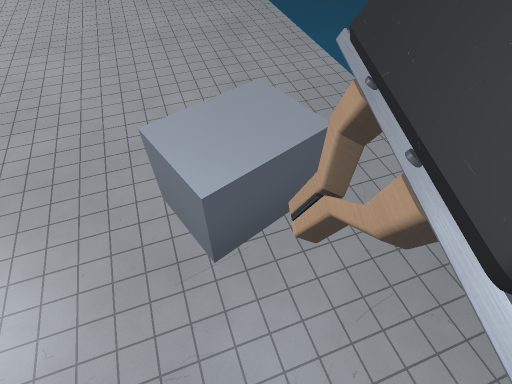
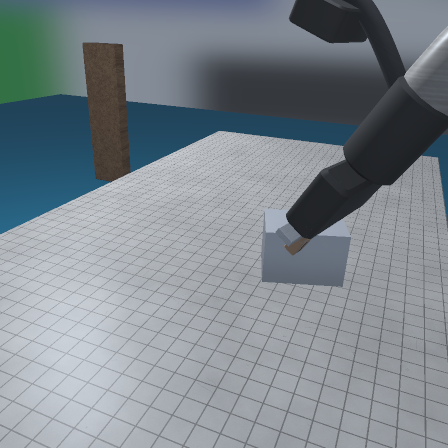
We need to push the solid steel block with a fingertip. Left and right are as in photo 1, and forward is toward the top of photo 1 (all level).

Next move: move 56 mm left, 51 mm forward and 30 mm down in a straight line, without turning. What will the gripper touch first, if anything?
The solid steel block
